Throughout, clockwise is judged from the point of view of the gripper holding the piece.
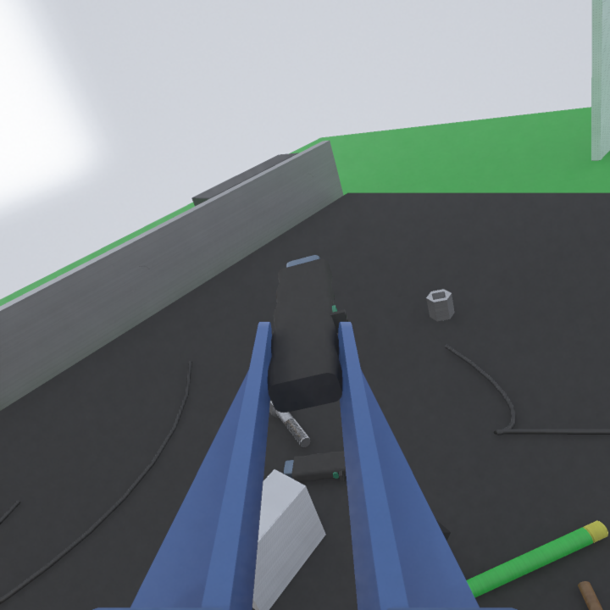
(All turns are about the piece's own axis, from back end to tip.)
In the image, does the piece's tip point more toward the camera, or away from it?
away
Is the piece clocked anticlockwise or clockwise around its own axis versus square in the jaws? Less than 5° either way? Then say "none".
anticlockwise
